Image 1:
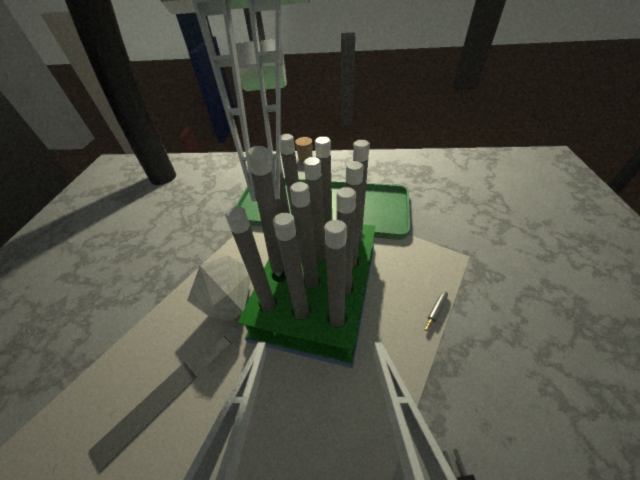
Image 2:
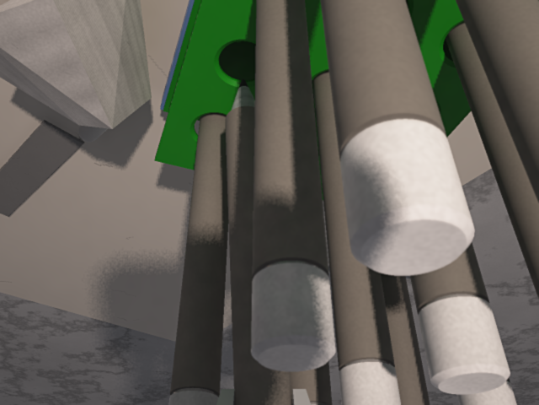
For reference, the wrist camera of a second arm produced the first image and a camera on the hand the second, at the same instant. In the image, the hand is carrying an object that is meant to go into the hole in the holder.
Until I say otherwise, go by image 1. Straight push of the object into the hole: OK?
Not yet. Swing the object's rear end 2.9° left and 4.7° to the far side, pivoting on its leading end. Move the object 4 mm to the far side. Then push it straight in.
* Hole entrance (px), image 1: (279, 274)
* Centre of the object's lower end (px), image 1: (279, 276)
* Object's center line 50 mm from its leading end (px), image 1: (273, 244)
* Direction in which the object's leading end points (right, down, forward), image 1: [-0.02, 0.63, 0.77]
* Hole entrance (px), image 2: (243, 64)
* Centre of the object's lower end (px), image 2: (243, 80)
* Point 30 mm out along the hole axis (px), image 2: (240, 129)
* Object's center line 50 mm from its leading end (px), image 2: (251, 206)
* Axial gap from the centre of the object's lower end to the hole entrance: 3 mm
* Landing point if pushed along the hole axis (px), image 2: (243, 75)
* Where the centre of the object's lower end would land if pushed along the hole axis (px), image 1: (279, 278)

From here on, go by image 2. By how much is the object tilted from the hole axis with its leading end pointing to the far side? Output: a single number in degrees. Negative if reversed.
-3.7

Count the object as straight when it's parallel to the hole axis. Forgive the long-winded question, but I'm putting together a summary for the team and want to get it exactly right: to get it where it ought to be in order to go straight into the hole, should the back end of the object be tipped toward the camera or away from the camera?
Toward
